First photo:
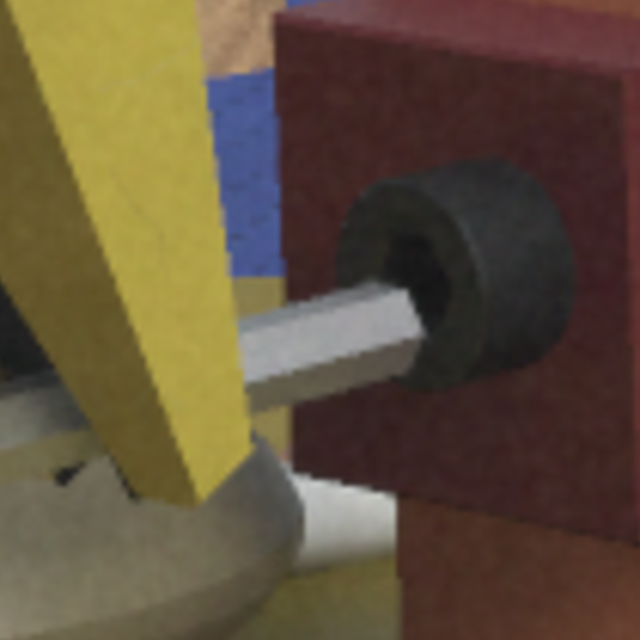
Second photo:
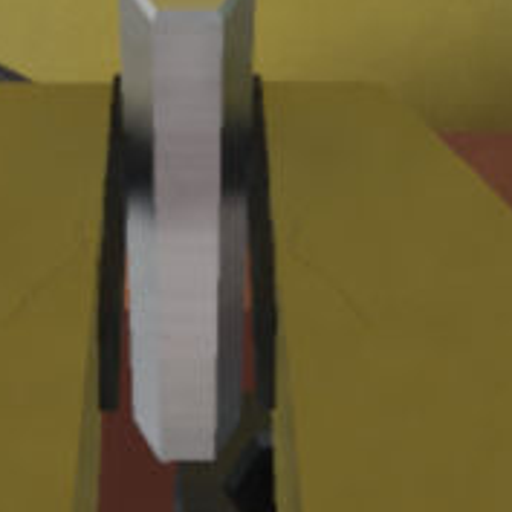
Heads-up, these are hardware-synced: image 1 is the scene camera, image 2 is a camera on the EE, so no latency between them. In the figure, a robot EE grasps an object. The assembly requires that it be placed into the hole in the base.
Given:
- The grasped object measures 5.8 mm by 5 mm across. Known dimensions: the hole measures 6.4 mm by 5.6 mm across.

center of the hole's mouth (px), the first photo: [407, 286]
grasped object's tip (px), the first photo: [394, 326]
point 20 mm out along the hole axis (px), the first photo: [174, 348]
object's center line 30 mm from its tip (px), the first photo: [32, 425]
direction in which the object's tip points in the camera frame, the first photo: [0.71, -0.15, 0.69]
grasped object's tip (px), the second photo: [187, 421]
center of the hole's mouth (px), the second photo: [290, 486]
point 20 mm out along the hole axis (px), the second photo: [303, 304]
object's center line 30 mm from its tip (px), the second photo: [187, 100]
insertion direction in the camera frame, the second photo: [-0.02, 0.66, 0.75]
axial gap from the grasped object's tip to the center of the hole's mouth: 7.2 mm
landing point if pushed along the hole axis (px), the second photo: [187, 481]
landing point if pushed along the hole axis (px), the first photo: [476, 304]
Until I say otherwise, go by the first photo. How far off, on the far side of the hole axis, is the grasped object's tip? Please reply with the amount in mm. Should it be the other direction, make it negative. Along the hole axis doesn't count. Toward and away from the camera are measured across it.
-5.5
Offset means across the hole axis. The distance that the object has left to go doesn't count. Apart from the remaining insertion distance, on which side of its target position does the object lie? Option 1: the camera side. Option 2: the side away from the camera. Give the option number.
1
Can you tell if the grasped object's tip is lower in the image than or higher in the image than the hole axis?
lower
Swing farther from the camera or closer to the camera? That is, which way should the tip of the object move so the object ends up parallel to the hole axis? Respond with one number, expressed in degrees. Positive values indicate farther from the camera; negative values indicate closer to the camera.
0.0
